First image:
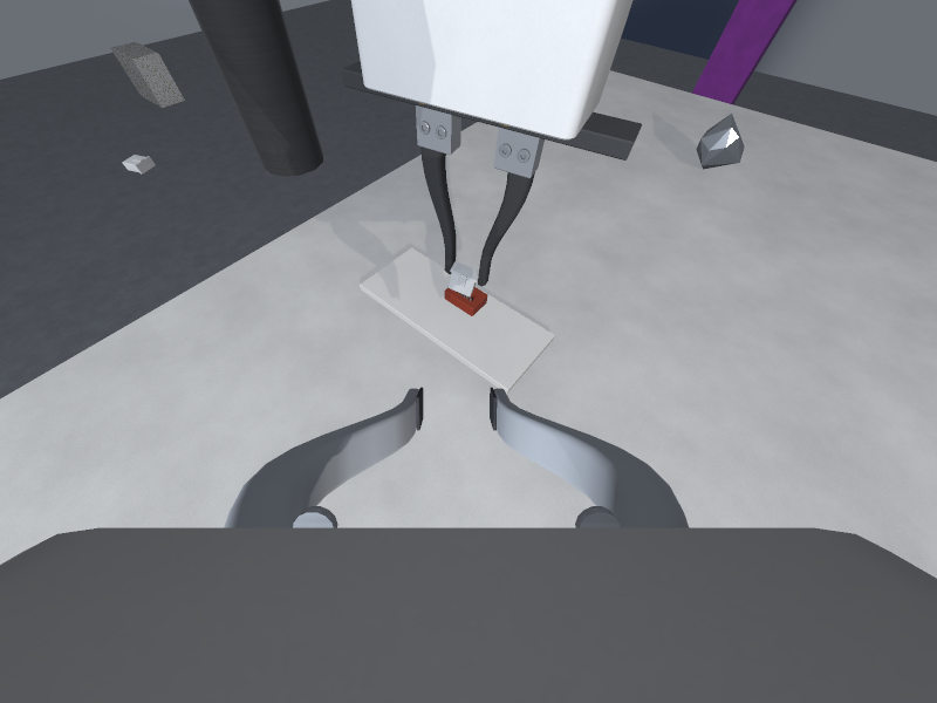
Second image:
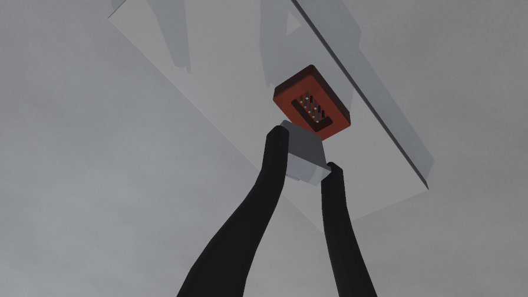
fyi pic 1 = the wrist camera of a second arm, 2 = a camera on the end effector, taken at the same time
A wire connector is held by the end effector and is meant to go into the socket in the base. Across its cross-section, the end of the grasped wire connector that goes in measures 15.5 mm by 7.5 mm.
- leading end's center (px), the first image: (460, 288)
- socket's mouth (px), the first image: (466, 292)
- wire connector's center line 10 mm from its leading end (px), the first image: (463, 278)
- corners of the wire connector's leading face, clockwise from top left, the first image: (452, 280), (473, 289), (470, 297), (447, 288)
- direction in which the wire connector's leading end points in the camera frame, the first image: [-0.18, 0.47, 0.86]
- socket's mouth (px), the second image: (312, 112)
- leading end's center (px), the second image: (297, 135)
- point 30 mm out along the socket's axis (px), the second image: (310, 168)
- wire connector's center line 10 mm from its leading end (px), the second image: (299, 155)
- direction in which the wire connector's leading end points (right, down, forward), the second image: [-0.02, -0.68, 0.73]
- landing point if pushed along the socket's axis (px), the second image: (298, 121)
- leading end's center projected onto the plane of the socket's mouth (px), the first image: (460, 297)
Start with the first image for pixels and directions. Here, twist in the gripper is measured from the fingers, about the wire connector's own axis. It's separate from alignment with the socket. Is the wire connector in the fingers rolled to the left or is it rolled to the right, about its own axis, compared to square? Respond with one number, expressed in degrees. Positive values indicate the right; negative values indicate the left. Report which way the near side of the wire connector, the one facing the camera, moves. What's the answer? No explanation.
5.9
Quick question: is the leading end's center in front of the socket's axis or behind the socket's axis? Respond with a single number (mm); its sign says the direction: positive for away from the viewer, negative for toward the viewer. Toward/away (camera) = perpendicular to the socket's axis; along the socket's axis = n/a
-5.1
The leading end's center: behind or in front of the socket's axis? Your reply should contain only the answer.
in front
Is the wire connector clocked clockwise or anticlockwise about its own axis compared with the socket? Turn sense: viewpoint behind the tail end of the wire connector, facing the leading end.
anticlockwise
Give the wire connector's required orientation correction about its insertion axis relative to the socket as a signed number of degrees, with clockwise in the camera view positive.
19.1°
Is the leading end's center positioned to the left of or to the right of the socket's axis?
left
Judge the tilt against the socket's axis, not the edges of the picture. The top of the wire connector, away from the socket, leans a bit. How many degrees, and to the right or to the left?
8.9° to the right
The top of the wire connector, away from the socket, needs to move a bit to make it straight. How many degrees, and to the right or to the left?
8.9° to the left
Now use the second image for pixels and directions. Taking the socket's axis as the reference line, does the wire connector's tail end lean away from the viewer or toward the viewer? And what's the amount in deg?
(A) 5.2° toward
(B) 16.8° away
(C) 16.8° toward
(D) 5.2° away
D
